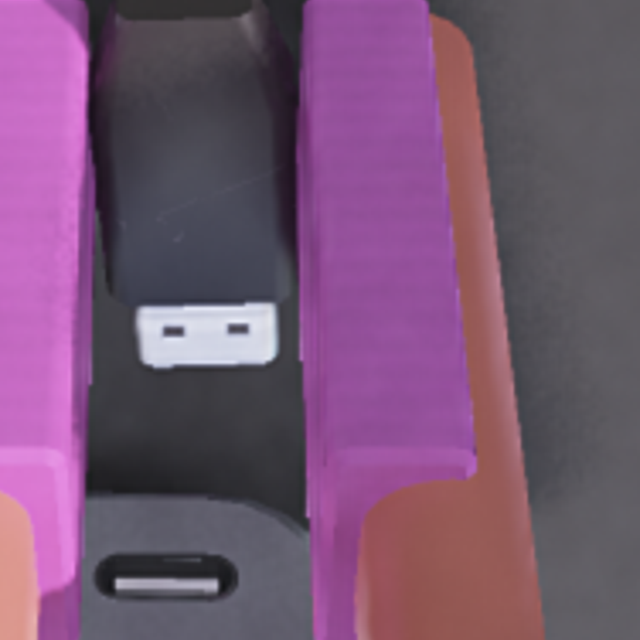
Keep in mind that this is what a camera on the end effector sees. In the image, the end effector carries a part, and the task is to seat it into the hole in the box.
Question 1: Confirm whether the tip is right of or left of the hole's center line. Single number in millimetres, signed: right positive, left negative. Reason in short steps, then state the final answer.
Tip at x=208, y=349, hole at x=166, y=577
Gap along the axis ≈ 21.6 mm
Pushed straight in, it lands at x=207, y=557
Its miss has a component of 41.1 px right
Scale that way ≈ 15.4 px/mm
Offset = 41.1 / 15.4 = 2.7 mm
Final answer: +2.7
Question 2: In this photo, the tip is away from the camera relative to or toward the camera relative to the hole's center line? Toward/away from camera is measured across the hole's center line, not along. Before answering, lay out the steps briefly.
Tip at x=208, y=349, hole at x=166, y=577
Gap along the axis ≈ 21.6 mm
Pushed straight in, it lands at x=207, y=557
Its miss has a component of 19.7 px away from the camera
Scale that way ≈ 13.11 px/mm
Offset = 19.7 / 13.11 = 1.5 mm
Final answer: Away
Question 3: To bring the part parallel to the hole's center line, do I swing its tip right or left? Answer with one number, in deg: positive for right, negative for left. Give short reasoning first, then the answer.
Tip at x=208, y=349
20 mm back along its center line: x=192, y=108
If it were straight, that would be at x=209, y=107
The difference has a component of 16.8 px left
At about 19.4 px/mm, that's 16.8 / 19.4 = 0.9 mm
Its rear end leans asin(0.9 / 20) = 3° that way, so its tip points right
Final answer: -3
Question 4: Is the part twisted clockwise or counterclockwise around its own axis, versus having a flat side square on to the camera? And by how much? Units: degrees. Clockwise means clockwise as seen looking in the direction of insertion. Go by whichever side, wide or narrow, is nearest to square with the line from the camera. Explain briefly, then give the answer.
Across its tip, its midline runs from x=137, y=351 to x=278, y=347
Square to the camera, that would run from x=137, y=354 to x=278, y=345
So it's rolled about 3° clockwise
Final answer: 3° clockwise
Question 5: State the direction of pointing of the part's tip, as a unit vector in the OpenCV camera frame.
[0.06, 0.68, 0.73]
